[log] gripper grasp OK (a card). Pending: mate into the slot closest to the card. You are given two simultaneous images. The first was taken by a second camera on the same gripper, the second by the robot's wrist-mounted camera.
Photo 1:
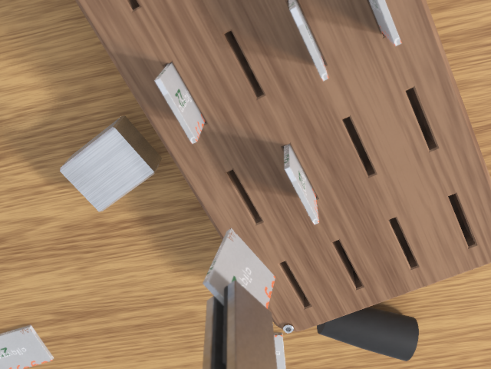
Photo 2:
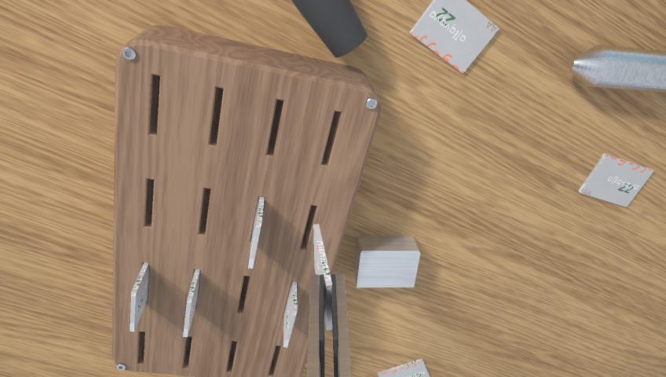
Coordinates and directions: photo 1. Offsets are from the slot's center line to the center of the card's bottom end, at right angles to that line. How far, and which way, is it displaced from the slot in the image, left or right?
4.8 mm right
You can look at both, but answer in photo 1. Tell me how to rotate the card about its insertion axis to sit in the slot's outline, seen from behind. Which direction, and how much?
Clockwise, 14 degrees
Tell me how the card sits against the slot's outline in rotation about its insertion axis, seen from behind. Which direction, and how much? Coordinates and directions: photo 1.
Counterclockwise, 14 degrees
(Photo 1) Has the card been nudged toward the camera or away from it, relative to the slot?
Away from it
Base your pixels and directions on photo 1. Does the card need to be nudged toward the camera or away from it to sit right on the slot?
Toward it
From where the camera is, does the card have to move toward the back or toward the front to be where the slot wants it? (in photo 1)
front
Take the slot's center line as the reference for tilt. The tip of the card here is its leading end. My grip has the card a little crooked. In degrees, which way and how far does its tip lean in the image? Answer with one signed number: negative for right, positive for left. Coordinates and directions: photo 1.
-8°
